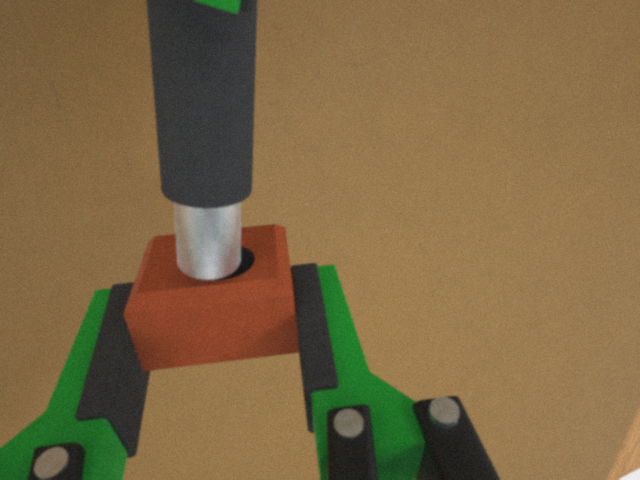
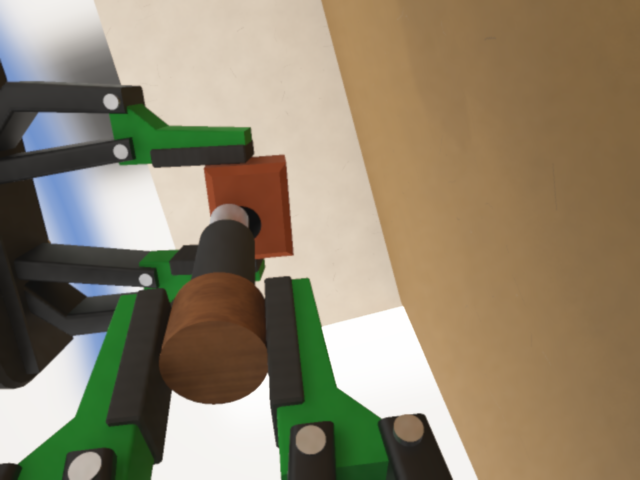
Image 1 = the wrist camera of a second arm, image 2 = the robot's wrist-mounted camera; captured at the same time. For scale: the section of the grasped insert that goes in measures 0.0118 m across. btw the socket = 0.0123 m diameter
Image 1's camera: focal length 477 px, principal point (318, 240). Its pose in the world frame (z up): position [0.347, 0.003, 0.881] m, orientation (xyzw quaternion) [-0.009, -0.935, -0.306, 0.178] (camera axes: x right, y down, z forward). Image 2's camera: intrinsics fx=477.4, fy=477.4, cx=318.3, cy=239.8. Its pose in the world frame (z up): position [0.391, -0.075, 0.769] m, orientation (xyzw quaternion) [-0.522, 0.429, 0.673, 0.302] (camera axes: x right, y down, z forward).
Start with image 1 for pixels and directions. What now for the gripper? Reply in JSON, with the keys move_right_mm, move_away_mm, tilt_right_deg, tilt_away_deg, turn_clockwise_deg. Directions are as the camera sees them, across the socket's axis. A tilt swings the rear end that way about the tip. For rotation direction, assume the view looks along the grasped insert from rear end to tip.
{"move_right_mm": 2.9, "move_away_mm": 3.0, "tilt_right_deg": -8, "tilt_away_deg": 1, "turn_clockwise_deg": 0}

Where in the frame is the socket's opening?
(224, 261)

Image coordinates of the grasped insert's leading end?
(209, 262)

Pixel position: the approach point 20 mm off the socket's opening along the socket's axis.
(207, 170)

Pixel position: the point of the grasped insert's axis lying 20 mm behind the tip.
(207, 165)

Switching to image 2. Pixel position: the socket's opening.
(242, 224)

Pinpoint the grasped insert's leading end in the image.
(229, 220)

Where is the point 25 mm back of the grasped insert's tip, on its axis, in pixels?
(225, 260)

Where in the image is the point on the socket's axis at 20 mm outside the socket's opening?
(238, 245)

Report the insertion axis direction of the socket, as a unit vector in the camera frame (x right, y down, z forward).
[-0.10, -0.33, 0.94]

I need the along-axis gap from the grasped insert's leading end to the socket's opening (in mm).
2.5

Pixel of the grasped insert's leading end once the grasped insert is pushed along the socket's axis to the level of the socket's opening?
(230, 218)

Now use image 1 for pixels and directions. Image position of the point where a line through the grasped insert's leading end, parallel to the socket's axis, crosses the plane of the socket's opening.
(211, 273)

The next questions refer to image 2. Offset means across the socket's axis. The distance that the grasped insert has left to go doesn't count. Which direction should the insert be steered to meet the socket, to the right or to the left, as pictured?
It should be steered to the right.

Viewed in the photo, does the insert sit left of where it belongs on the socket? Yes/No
Yes
